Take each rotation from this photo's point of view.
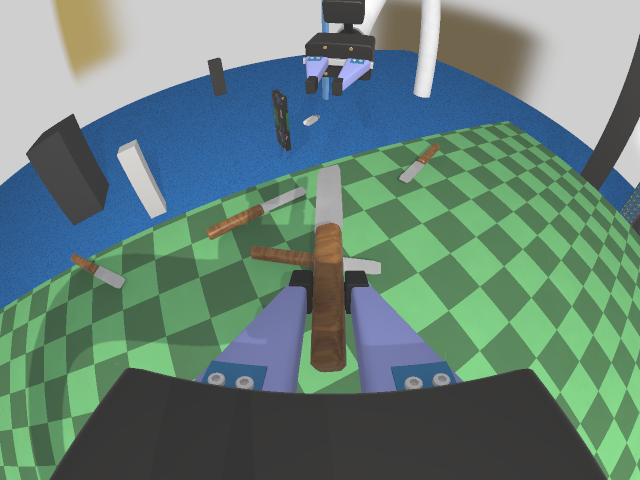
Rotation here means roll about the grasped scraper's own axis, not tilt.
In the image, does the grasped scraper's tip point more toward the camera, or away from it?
Away

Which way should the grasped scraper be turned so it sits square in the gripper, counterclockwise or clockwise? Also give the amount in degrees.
Clockwise, 19°
